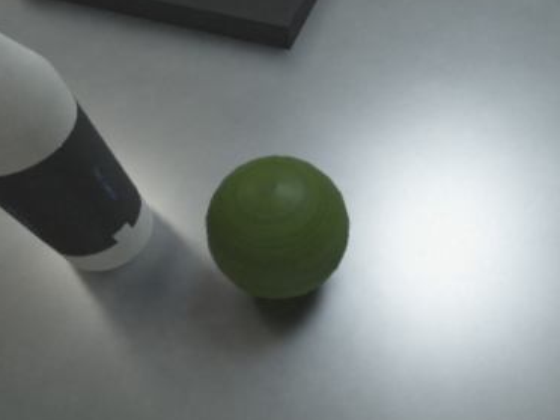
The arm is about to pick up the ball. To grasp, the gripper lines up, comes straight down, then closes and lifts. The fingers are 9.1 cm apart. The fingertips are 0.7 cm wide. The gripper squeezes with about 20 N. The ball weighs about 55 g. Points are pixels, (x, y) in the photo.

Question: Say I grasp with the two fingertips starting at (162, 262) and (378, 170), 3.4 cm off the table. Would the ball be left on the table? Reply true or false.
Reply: false
